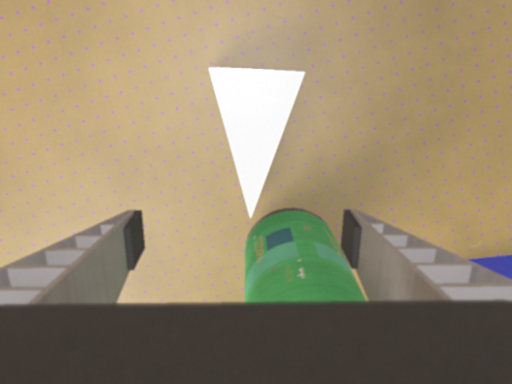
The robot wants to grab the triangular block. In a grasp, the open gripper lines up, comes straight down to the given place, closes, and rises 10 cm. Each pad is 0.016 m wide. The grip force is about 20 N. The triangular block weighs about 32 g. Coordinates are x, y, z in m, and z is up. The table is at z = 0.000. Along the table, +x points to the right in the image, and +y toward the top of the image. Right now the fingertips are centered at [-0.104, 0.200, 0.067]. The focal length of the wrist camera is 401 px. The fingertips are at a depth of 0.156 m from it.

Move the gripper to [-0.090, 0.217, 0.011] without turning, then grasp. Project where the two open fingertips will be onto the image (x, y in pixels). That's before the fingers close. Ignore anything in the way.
[195, 151] and [346, 152]

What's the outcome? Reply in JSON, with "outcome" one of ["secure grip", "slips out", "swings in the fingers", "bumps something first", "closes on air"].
{"outcome": "secure grip"}

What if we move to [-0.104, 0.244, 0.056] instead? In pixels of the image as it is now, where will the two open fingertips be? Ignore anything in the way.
[140, 110] and [343, 111]

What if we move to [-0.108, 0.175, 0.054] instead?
[147, 269] and [322, 268]

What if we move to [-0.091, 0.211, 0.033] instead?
[186, 177] and [353, 177]
